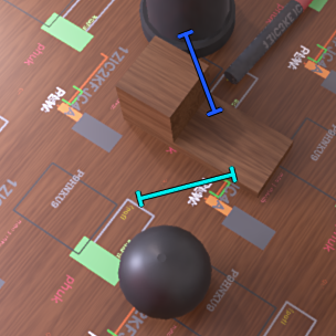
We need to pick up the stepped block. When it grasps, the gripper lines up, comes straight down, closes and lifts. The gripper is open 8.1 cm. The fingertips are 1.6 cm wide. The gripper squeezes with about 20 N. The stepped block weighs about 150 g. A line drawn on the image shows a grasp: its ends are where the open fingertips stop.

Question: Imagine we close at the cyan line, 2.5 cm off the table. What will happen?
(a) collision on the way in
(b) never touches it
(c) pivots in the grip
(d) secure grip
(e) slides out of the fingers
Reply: b
